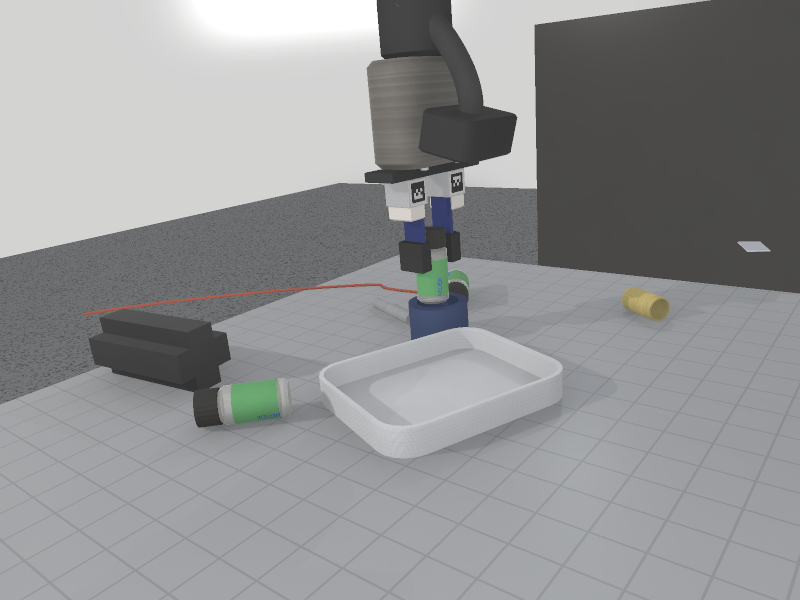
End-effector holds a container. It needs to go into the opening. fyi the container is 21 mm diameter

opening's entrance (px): [437, 300]
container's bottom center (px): [433, 300]
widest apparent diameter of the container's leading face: 25 px
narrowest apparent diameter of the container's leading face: 6 px
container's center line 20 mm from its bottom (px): [432, 271]
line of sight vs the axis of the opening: 72°
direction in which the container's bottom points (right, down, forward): [0.06, 0.97, 0.25]
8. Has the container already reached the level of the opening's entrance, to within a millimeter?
yes
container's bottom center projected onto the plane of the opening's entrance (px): [433, 301]
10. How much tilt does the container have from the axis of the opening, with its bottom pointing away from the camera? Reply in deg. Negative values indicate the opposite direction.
-3
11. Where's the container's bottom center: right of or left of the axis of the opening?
left
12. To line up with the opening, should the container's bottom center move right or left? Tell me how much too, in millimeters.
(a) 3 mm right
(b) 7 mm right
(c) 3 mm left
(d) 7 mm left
a
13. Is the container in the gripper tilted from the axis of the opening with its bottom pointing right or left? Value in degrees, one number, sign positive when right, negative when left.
-1
